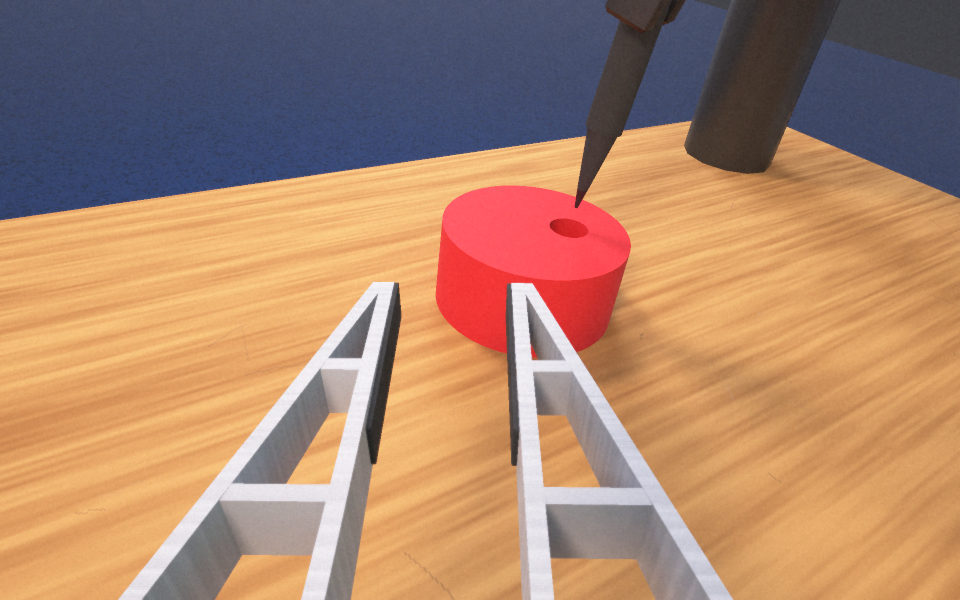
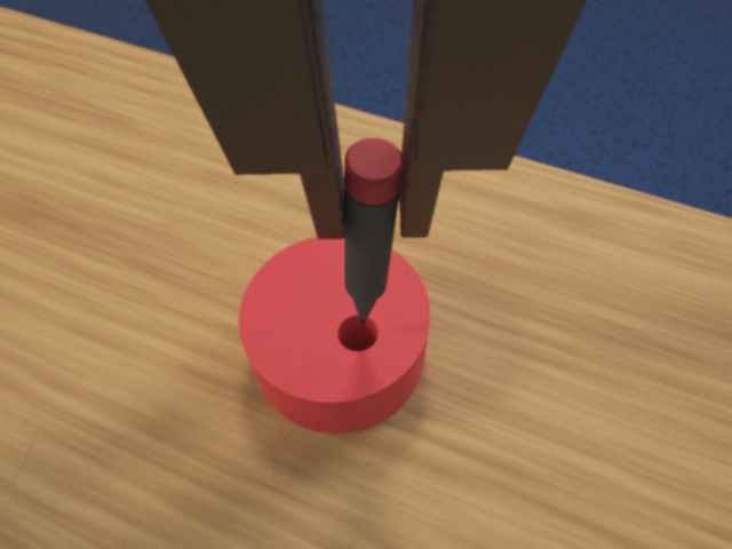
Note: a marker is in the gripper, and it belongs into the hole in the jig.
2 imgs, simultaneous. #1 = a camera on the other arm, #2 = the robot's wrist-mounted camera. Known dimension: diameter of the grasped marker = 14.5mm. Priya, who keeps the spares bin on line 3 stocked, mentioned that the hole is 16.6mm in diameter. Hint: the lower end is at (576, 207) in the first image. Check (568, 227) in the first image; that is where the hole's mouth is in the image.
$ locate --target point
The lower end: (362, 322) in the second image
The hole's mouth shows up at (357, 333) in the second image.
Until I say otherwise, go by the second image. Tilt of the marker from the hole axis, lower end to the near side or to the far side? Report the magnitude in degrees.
Far side, 5.4°
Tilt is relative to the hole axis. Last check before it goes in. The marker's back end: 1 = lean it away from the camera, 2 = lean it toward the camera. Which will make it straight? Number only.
1
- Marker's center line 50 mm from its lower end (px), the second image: (367, 260)
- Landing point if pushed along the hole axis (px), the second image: (363, 333)
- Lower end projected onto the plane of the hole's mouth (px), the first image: (571, 226)
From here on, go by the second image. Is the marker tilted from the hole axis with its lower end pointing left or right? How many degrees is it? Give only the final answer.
Left, 2.8°
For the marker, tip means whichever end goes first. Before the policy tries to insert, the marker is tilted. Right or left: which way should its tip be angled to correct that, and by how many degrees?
Right, 2.8 degrees
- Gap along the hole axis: 8.9 mm
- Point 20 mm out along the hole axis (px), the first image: (578, 184)
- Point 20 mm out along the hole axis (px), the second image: (356, 308)
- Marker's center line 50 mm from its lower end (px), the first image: (617, 89)
